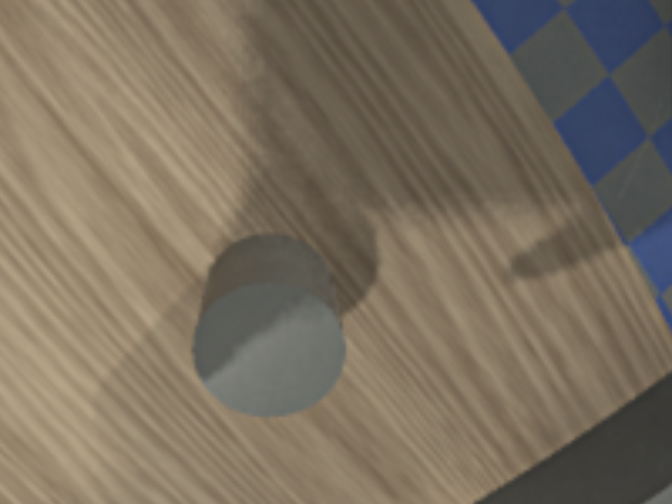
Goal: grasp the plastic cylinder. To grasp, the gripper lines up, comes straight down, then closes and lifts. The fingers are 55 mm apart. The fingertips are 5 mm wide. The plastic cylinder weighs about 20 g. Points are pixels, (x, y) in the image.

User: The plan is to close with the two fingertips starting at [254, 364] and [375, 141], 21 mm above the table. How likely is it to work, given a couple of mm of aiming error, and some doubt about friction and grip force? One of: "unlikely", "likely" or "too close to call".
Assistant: unlikely
